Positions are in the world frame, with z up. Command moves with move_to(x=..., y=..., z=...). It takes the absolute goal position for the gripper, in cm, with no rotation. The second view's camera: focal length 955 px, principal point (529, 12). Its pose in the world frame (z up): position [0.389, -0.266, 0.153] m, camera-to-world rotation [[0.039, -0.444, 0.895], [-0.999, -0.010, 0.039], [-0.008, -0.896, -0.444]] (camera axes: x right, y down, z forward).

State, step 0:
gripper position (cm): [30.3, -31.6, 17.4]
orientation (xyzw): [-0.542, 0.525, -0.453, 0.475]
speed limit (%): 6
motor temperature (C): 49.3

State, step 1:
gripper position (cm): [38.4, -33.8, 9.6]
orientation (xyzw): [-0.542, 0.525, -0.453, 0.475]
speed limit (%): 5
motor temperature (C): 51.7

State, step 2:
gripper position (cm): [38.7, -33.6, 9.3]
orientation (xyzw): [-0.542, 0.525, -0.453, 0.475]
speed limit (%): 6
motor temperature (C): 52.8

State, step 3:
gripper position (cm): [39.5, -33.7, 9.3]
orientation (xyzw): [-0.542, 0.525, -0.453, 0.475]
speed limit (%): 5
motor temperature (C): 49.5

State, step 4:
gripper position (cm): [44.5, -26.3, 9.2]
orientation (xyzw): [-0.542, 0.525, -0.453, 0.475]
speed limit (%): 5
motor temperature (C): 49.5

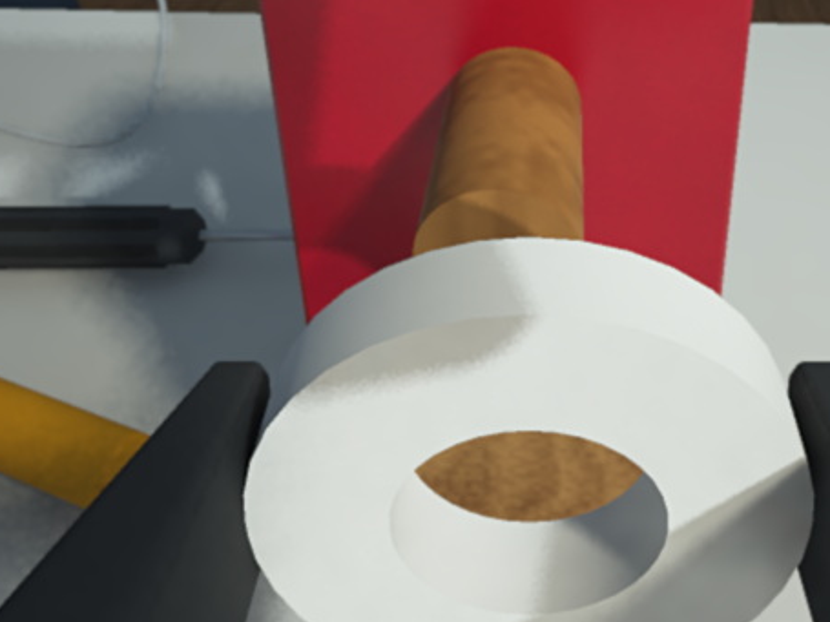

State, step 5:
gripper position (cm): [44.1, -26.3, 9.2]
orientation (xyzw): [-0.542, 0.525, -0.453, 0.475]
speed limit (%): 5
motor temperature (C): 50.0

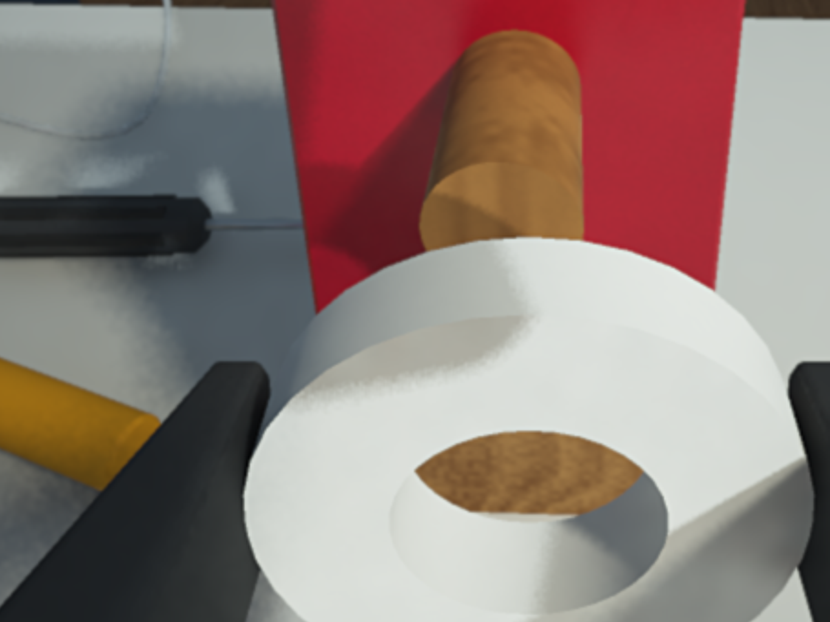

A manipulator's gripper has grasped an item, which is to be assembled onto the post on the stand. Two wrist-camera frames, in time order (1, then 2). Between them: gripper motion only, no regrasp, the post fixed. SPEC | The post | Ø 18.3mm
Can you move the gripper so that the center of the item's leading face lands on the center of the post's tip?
move_to(x=47.5, y=-25.9, z=8.4)

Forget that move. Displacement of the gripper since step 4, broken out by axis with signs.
[-0.4, 0.0, 0.0]
